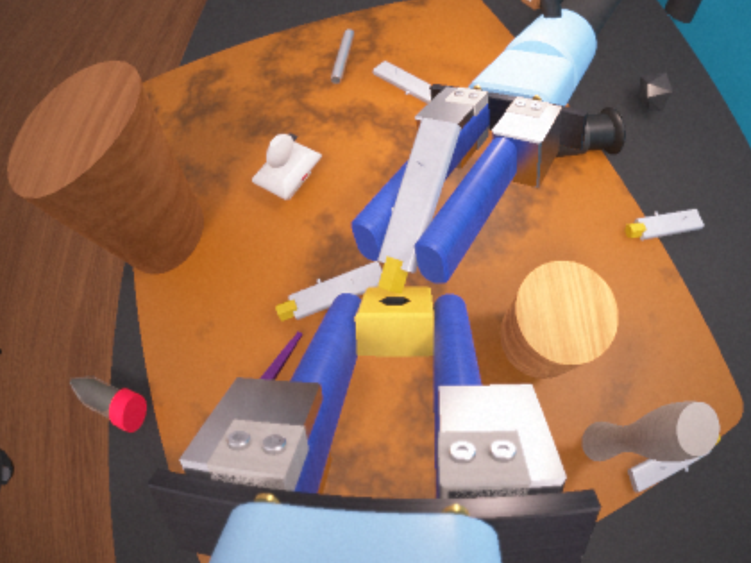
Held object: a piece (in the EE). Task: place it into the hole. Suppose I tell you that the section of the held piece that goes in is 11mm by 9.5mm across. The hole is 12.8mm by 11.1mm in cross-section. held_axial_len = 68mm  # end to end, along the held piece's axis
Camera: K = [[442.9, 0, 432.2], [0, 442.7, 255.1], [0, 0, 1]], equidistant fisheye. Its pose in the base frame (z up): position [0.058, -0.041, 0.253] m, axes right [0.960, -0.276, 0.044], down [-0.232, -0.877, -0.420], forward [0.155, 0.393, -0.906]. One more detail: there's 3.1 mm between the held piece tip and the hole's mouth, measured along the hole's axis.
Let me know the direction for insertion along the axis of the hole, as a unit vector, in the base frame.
[-0.20, -0.78, -0.60]

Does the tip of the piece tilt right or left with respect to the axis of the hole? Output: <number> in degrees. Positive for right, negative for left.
-18

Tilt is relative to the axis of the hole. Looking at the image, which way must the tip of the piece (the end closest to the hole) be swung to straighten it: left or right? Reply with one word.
right

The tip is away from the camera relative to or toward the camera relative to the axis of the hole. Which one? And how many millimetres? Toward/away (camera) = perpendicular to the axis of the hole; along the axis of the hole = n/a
Unclear from this view: somewhere between 2.0 mm toward and 8.0 mm away. I'd look again from closer, or from another side.

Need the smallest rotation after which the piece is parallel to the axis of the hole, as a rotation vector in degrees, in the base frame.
[5, -12, 14]

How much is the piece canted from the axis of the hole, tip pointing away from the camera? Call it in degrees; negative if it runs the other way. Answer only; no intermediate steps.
-7

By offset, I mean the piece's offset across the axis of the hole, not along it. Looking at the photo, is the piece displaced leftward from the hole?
Yes

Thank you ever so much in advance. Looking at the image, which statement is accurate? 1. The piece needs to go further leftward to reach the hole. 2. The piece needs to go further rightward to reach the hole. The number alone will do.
2
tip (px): [389, 289]
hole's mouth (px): [395, 300]
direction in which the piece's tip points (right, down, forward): [-0.30, 0.95, 0.04]
